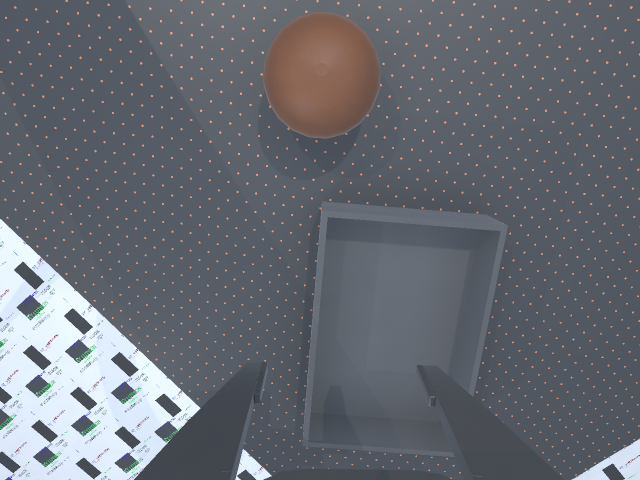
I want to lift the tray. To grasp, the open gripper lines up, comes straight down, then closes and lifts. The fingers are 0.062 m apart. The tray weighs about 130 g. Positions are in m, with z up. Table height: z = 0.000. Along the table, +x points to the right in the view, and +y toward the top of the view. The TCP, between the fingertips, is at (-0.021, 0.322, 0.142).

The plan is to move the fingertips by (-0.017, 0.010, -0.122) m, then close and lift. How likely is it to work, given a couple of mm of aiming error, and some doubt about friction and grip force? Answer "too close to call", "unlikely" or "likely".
likely
